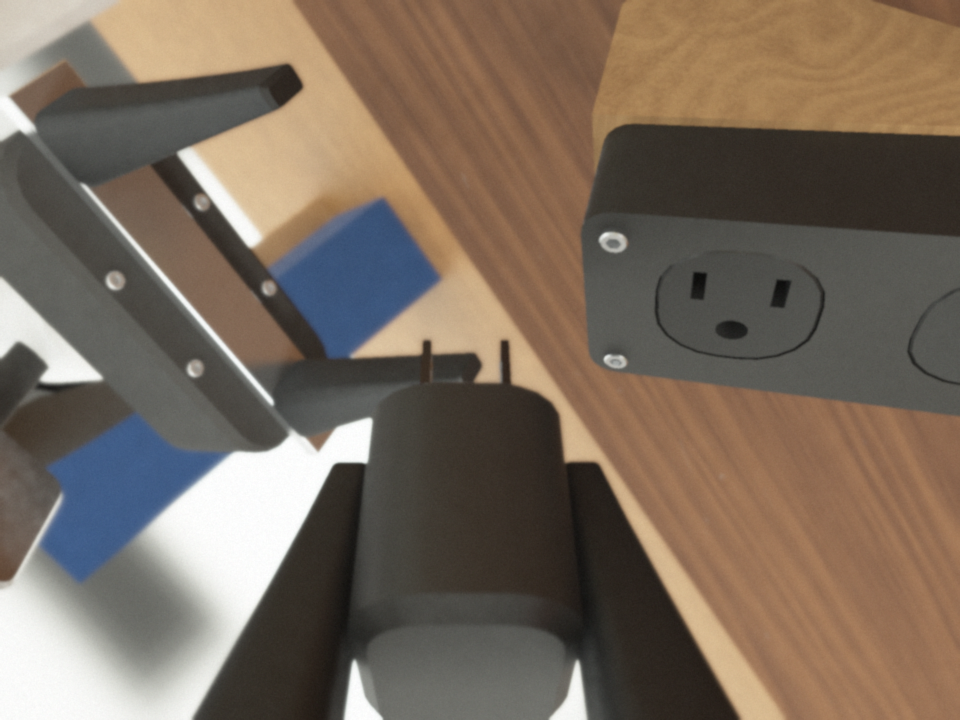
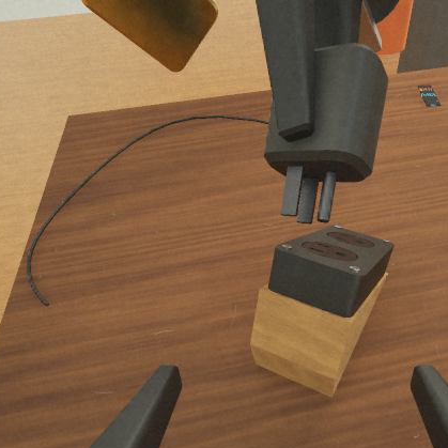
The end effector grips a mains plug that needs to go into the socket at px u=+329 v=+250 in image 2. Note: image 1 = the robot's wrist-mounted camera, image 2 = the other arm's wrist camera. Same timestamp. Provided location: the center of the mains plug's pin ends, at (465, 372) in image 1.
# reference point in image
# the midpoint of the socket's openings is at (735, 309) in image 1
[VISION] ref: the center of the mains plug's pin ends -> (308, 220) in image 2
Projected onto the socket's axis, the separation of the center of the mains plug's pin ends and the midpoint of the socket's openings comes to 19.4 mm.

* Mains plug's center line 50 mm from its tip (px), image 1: (465, 661)
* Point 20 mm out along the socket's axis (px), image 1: (724, 410)
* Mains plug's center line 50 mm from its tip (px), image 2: (331, 78)
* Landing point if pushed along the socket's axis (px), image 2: (298, 269)
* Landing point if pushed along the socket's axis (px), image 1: (493, 285)
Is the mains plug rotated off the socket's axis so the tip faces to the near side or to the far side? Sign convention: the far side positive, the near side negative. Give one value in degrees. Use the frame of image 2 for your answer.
-19.0
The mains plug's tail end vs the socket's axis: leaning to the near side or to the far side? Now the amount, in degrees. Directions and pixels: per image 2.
Far side, 19.0°
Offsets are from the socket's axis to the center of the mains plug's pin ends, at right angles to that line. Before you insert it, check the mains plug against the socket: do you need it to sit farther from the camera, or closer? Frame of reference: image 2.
Farther
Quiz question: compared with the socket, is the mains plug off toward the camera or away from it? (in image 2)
Toward it
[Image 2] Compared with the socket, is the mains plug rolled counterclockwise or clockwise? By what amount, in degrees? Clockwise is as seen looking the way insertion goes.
Clockwise, 8.5°
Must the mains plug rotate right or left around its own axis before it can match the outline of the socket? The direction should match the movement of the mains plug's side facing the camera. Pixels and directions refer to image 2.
Right
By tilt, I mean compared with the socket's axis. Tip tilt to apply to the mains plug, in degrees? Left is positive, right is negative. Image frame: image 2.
+4.1°
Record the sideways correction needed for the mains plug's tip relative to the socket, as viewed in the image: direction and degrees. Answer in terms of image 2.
Left, 4.1°
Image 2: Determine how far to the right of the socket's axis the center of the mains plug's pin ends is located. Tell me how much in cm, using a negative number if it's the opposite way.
-1.2
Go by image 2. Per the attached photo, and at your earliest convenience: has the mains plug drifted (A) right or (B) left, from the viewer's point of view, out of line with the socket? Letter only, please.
B
